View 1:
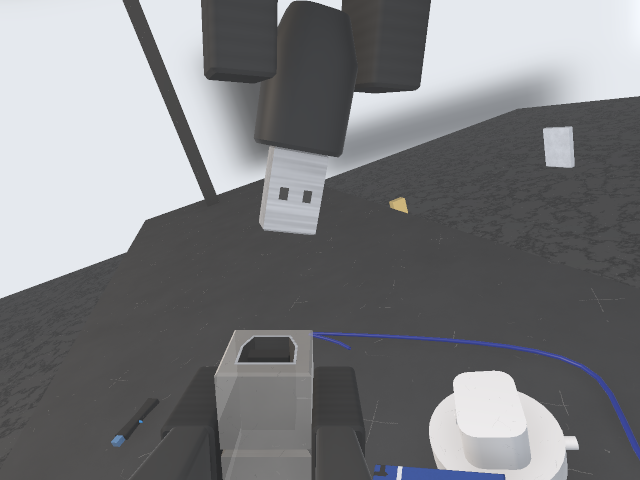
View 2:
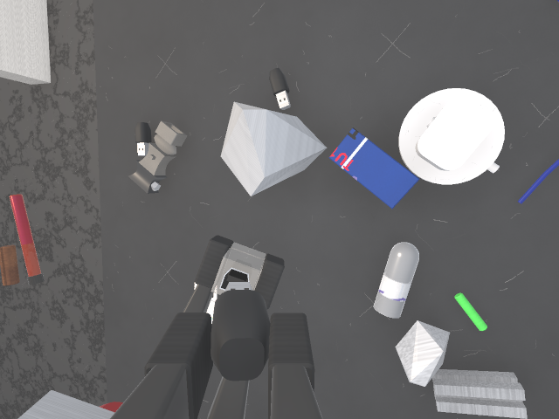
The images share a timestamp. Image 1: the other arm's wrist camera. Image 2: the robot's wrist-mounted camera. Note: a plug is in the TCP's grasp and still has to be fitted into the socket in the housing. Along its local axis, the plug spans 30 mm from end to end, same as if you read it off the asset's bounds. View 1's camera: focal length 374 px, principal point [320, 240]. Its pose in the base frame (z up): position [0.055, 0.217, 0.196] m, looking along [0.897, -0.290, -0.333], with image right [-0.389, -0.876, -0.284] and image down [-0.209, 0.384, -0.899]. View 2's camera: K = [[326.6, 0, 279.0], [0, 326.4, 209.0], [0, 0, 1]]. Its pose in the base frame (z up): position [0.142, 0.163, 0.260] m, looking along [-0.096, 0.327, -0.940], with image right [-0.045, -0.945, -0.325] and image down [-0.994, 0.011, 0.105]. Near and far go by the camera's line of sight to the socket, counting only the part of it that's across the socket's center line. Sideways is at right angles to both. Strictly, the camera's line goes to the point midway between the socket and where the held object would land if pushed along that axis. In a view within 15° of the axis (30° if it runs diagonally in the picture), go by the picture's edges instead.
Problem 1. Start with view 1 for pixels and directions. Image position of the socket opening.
[268, 348]

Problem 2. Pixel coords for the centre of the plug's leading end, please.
[284, 227]

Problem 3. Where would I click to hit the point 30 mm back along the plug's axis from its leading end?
[316, 18]

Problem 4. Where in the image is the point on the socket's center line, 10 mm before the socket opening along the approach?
[266, 290]

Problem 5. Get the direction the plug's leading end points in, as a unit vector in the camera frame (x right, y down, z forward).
[-0.17, 0.96, 0.23]

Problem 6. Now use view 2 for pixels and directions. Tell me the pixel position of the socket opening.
[235, 281]

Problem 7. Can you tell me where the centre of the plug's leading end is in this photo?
[238, 293]

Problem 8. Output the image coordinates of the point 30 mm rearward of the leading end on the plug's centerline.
[242, 358]

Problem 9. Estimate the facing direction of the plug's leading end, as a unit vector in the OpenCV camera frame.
[-0.14, -0.16, 0.98]

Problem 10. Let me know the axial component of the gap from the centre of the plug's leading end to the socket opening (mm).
18.8 mm

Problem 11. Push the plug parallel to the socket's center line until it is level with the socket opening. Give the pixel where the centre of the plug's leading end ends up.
[247, 272]

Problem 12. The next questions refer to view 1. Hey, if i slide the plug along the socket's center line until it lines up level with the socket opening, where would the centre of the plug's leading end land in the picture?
[287, 334]

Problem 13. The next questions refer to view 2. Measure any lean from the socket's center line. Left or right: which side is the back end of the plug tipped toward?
Right

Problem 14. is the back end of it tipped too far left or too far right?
right

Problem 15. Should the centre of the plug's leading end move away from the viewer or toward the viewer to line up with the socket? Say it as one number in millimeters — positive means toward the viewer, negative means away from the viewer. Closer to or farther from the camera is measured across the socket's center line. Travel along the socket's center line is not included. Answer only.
-4.6

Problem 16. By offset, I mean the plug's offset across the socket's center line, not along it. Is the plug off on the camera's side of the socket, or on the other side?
the camera's side

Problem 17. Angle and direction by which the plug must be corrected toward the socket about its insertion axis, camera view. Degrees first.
17° clockwise

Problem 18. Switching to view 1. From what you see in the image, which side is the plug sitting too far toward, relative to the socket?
The right

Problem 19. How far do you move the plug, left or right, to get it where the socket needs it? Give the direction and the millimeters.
3.1 mm left
